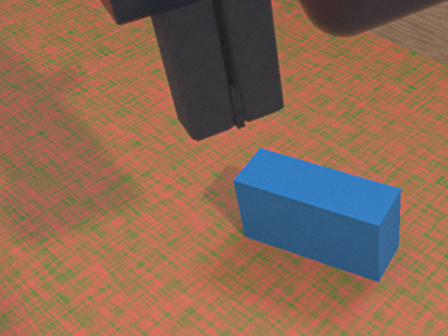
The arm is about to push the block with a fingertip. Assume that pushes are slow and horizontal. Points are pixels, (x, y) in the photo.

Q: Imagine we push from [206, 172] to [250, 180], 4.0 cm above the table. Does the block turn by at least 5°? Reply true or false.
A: false

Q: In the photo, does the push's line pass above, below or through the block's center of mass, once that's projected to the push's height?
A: Through it

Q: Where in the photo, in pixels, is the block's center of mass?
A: [318, 214]
